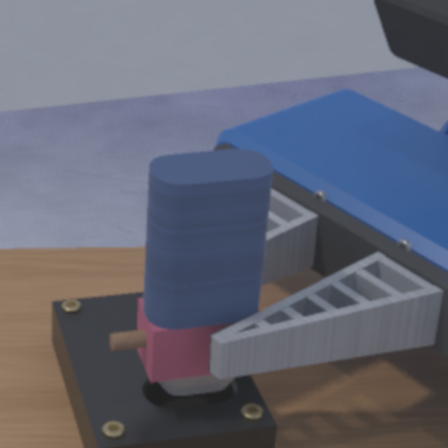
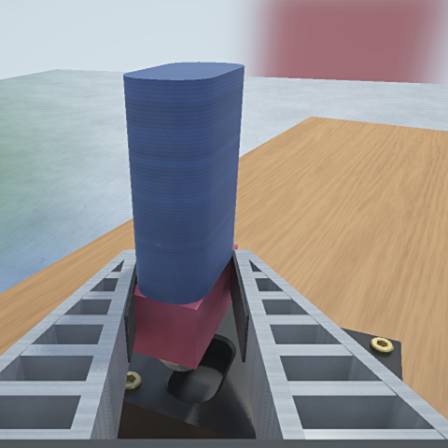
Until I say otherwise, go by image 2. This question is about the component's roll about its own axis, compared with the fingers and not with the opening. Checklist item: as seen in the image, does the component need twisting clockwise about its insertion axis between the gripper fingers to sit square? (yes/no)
No

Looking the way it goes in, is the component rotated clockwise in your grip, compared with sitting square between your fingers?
Yes

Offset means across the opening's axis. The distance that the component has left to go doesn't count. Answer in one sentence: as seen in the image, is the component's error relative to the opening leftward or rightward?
Its error is leftward.

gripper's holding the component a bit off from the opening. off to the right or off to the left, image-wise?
to the left

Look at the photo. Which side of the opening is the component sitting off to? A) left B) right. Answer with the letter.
A

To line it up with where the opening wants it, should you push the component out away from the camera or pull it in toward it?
Pull in

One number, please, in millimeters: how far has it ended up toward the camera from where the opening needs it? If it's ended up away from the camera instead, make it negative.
-1.3 mm
